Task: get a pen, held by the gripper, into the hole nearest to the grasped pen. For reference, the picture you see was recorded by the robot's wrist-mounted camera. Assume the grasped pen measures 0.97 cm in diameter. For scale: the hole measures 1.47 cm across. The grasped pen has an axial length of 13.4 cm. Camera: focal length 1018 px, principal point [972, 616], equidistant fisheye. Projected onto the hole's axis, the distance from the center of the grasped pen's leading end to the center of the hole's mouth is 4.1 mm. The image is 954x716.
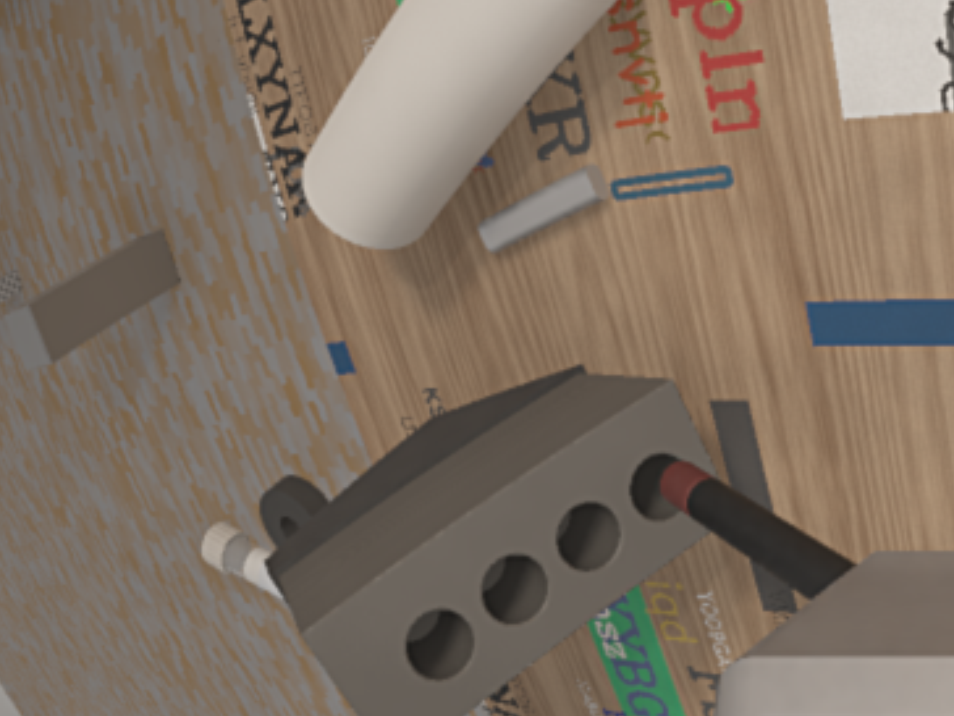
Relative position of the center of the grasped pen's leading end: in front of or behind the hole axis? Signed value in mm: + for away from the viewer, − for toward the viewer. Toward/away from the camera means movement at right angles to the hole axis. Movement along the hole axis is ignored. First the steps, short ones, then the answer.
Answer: Leading end at [678, 481], hole at [661, 487]
Gap along the axis ≈ 4.1 mm
Pushed straight in, it lands at [670, 479]
Its miss has a component of 5.7 px away from the viewer
Scale that way ≈ 4.06 px/mm
Offset = 5.7 / 4.06 = 1.4 mm
Answer: 1.4

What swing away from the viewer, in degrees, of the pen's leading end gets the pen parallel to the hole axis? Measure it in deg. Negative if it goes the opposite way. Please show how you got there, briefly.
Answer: If it were straight, the pen would be seen about 27° from end-on
It's seen about 32° from end-on
Its back end leans 32 - 27 = 5° away from the viewer, so its leading end points toward the viewer
Answer: 5

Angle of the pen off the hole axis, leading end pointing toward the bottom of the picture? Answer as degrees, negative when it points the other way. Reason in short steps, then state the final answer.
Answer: Leading end at [678, 481]
50 mm back along its center line: [804, 564]
If it were straight, that would be at [804, 514]
The difference has a component of 47.8 px toward the bottom of the picture
At about 5.7 px/mm, that's 47.8 / 5.7 = 8.4 mm
Its back end leans asin(8.4 / 50) = 10° that way, so its leading end points toward the top of the picture
Answer: -10

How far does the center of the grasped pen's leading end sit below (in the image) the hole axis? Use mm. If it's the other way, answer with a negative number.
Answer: -2.2
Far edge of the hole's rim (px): [690, 495]
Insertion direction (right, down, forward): [-0.67, -0.22, 0.71]
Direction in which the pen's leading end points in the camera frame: [-0.66, -0.39, 0.64]
